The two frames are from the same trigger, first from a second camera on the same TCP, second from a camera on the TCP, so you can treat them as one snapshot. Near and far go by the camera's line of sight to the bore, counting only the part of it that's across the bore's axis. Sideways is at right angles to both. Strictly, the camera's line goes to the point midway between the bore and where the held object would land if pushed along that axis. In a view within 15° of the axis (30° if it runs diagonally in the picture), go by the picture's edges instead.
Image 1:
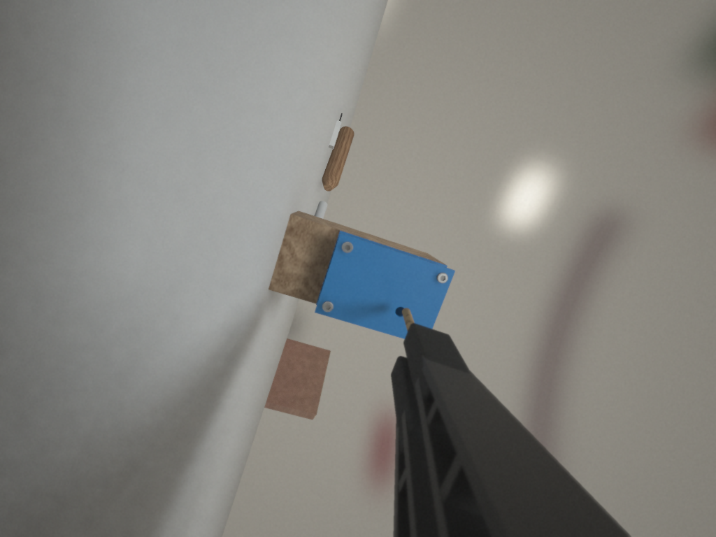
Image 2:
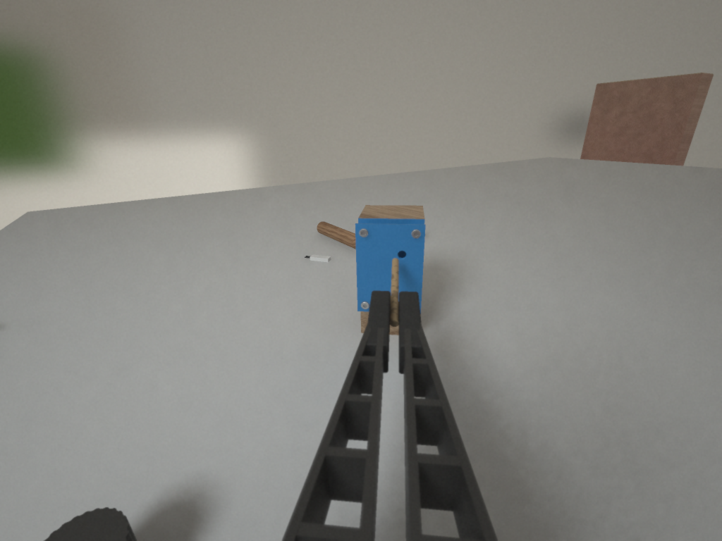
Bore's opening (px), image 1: [400, 312]
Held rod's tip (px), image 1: [406, 311]
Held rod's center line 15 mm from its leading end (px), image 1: [409, 322]
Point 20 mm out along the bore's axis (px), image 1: [408, 326]
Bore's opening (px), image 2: [402, 254]
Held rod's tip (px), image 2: [395, 260]
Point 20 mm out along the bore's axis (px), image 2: [401, 266]
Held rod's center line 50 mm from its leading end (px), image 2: [394, 306]
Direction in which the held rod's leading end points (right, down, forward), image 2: [0.10, -0.46, 0.88]
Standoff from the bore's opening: 9.9 mm
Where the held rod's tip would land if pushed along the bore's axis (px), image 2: [396, 255]
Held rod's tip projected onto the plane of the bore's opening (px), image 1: [402, 305]

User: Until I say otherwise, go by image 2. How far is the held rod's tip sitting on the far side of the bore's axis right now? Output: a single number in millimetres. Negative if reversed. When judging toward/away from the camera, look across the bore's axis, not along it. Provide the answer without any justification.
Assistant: 0.5

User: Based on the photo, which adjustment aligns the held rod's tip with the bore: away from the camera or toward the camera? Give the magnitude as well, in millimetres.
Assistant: Toward, 0.5 mm

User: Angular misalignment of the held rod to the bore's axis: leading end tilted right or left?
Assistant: Left

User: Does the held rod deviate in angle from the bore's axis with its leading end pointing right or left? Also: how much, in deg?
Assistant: Left, 2°

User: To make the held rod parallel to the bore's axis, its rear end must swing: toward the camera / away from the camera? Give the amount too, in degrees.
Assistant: Toward, 5°

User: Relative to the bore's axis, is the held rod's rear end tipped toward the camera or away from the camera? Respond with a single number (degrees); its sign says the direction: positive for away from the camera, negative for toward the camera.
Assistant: 5
